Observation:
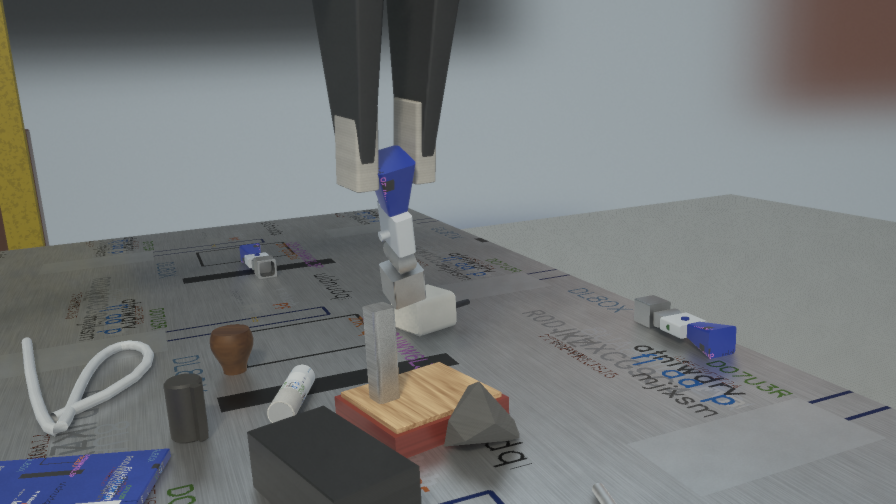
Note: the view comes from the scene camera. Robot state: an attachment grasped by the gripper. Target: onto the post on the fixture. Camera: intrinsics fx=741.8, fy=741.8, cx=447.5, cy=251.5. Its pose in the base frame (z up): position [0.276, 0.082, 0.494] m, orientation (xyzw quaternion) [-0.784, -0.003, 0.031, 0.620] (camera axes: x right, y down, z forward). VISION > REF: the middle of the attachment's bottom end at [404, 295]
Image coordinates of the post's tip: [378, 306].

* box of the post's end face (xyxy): [360, 301, 396, 312]
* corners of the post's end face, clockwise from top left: [360, 306], [382, 301], [396, 307], [373, 312]
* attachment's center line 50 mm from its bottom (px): [394, 211]
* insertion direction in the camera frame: [0.05, 0.97, 0.23]
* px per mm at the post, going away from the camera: 0.6
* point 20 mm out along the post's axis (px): [375, 267]
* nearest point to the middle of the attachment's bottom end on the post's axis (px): [377, 298]
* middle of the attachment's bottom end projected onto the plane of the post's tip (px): [405, 303]
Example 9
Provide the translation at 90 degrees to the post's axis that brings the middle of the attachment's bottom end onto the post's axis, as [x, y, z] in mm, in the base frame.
[-12.8, -4.1, 0.0]
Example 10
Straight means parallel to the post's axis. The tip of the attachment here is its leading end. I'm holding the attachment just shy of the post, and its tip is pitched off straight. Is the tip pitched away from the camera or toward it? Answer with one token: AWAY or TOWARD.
AWAY
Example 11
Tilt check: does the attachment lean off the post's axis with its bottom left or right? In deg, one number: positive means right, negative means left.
3
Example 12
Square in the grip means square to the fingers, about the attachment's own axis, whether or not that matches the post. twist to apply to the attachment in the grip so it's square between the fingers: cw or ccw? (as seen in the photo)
ccw
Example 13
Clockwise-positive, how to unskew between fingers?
-6°
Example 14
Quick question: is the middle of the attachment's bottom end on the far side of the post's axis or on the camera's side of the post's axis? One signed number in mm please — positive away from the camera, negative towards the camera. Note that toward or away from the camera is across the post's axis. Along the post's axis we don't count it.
2.3
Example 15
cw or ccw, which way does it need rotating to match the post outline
ccw
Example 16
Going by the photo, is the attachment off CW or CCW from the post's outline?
It's off 9° CW.
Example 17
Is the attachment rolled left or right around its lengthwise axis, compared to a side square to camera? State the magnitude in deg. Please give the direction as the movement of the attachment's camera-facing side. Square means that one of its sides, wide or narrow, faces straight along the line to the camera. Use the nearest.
right, 21 degrees
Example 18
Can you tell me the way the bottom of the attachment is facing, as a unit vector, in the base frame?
[0.00, 0.40, -0.91]
